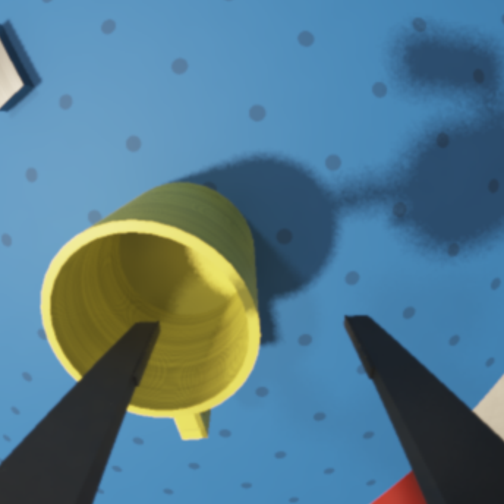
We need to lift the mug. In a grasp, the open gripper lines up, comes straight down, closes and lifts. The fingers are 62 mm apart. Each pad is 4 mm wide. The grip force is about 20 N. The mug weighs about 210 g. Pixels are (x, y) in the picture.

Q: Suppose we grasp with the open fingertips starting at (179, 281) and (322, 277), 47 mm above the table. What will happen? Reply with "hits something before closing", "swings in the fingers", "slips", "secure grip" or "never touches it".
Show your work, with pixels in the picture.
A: Way in: clear.
The fingers overlap it by 39 mm from their tips.
Width at the pads: 3 mm
Once gripped, the pads press on it head-on.
Weight: about 210 g
Center of mass: (173, 290), 38 mm horizontally from the middle of where it's gripped
The pads can hold that.
Answer: secure grip
